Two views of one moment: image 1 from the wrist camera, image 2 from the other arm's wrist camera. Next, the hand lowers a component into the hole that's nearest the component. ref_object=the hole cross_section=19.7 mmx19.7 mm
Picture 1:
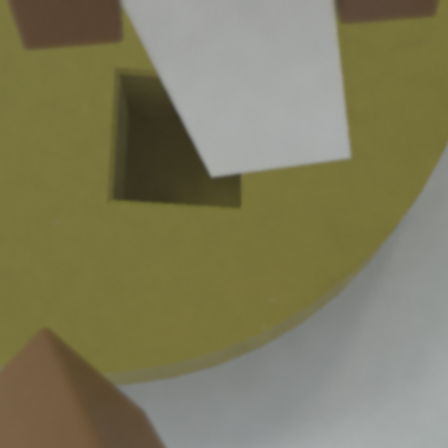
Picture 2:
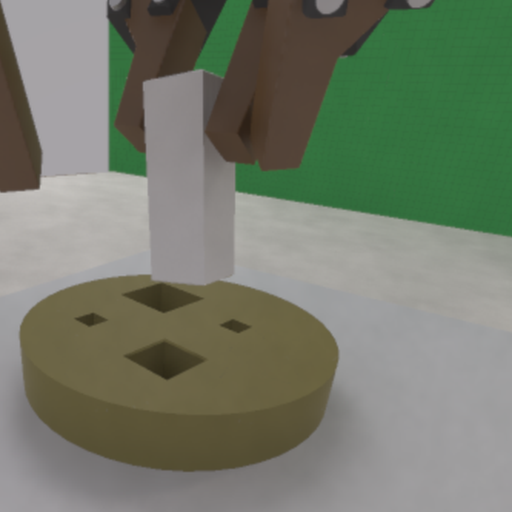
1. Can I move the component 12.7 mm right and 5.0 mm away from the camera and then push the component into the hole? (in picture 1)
Not yet. That move goes the wrong way. Swing the component's tail end 10° right and 3° toward the camera, pivoting on its tip. Twist it 9° clockwise, as seen from its tail end. Shift the component 12.7 mm left and 5.0 mm away from the camera. Then slide it straight in.
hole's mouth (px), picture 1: (180, 139)
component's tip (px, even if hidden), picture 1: (274, 101)
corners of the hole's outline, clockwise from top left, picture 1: (119, 72), (247, 81), (241, 207), (111, 199)
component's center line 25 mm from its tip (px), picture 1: (246, 5)
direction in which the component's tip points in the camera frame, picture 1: [0.11, 0.10, 0.99]
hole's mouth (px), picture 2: (165, 357)
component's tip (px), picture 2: (193, 278)
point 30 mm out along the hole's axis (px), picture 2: (171, 274)
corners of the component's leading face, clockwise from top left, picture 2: (154, 281), (184, 272), (231, 275), (203, 285)
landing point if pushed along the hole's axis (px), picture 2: (184, 376)
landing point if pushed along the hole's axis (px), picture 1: (261, 175)
